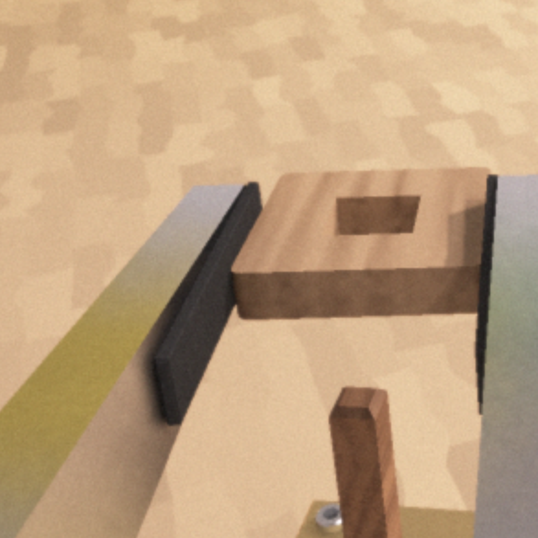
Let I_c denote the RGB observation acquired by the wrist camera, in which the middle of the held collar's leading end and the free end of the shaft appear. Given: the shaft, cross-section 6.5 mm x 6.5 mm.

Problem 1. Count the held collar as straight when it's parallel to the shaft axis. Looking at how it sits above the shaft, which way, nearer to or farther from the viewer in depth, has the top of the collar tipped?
Away from the viewer

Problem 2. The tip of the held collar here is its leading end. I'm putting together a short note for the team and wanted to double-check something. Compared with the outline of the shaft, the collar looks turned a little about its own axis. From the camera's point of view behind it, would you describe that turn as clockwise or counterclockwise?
Counterclockwise

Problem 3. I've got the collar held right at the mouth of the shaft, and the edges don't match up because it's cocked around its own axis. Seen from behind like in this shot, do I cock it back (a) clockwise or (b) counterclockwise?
a

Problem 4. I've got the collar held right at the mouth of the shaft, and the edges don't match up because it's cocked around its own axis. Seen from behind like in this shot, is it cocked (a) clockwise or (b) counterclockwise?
b

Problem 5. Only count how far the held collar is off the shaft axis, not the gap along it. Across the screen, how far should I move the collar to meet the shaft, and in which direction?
4.5 mm to the left

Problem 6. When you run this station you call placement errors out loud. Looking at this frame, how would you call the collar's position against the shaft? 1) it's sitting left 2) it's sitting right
2

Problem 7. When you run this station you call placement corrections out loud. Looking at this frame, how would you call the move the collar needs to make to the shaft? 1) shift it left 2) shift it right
1

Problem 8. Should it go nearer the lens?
Yes

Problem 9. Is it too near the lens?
No

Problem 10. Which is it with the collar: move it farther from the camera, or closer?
Move it closer to the camera, 3.3 mm.
